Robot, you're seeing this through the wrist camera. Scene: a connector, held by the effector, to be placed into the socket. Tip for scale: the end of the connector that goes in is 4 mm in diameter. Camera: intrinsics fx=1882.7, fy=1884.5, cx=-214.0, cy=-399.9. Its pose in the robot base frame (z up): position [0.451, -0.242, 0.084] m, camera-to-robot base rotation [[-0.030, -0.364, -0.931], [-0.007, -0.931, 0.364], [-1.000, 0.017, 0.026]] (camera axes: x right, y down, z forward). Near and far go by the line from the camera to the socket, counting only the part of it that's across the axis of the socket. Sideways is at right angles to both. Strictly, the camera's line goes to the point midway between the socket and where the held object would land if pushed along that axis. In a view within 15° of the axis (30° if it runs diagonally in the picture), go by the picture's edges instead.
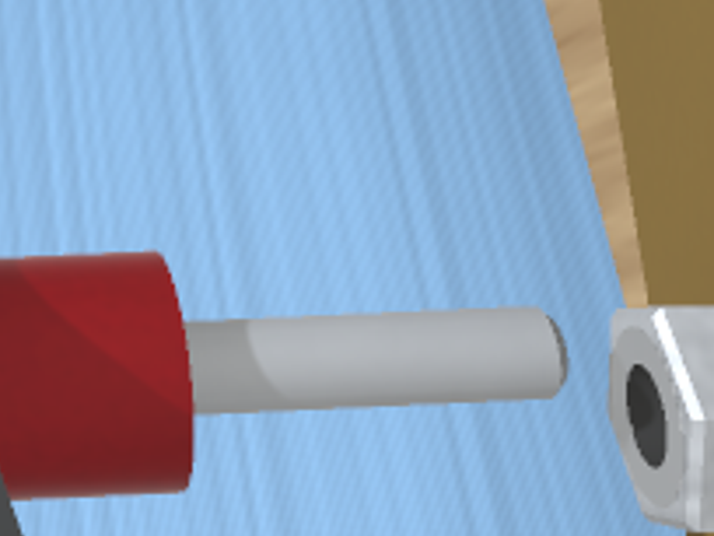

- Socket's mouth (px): (647, 415)
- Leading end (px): (555, 351)
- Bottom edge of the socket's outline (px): (655, 468)
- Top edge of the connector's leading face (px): (549, 319)
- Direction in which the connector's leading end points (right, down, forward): [1.00, -0.04, 0.02]
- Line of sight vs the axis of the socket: 69 degrees
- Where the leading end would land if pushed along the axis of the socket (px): (636, 350)
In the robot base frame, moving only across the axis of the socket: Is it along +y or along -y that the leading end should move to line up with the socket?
-y
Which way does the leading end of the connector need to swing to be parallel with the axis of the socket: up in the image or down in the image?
Down
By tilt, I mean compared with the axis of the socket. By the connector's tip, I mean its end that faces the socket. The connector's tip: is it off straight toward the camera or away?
Away, by 2°.
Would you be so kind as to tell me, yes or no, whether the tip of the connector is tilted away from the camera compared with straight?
Yes
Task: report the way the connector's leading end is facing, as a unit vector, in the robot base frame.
[-0.04, 0.04, -1.00]
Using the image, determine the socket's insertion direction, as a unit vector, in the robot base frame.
[0.00, 0.00, -1.00]
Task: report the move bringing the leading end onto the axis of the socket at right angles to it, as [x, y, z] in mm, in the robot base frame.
[0.1, -2.7, 0.0]
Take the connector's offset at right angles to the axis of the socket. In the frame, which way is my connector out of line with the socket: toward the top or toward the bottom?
top
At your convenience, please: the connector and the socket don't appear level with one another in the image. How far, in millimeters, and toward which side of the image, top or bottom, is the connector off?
Toward the top, 2.7 mm
